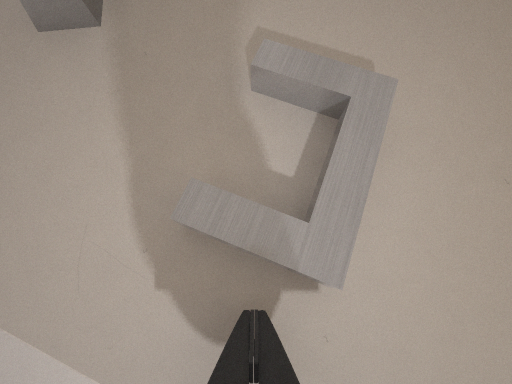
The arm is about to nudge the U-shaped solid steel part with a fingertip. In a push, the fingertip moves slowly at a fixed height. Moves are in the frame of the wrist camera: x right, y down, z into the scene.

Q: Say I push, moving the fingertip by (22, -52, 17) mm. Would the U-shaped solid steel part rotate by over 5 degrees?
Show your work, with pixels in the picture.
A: The push goes from (254, 318) to (287, 225).
In the picture, it goes mostly up.
The center of mass is at (309, 157).
The push's line passes through the center of mass.
Pushing up, through the center of mass, slides it with almost no turn.
Answer: No
